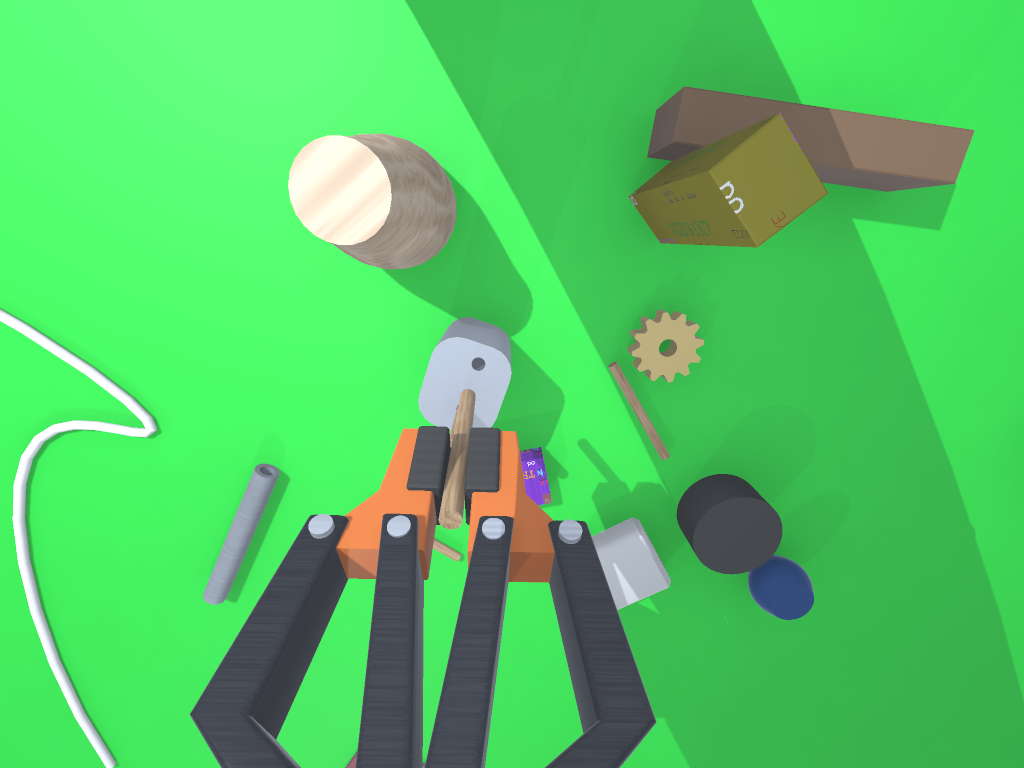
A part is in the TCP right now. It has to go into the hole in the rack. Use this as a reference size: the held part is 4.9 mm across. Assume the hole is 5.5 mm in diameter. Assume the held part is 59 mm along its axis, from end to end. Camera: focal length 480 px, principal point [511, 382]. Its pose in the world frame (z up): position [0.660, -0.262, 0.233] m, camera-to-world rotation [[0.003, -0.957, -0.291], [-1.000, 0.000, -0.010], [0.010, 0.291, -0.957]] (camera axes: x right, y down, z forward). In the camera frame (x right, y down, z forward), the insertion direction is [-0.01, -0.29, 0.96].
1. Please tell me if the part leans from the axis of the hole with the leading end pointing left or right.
left
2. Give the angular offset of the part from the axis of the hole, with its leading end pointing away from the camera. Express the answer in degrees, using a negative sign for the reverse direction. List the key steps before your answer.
If it were straight, the part would be seen about 19° from end-on
It's seen about 25° from end-on
Its back end leans 25 - 19 = 6° away from the camera, so its leading end points towards the camera
So: -6
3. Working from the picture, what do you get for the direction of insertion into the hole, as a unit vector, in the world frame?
[0.00, 0.00, -1.00]
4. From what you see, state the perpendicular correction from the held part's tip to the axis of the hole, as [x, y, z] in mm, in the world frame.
[0.0, -1.1, 0.0]
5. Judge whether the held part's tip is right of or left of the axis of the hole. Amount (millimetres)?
left, 1.1 mm
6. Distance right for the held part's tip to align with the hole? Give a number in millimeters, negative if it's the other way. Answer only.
+1.1
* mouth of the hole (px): [478, 364]
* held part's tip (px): [468, 396]
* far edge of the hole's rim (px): [477, 370]
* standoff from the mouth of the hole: 39.9 mm
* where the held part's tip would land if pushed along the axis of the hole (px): [475, 364]
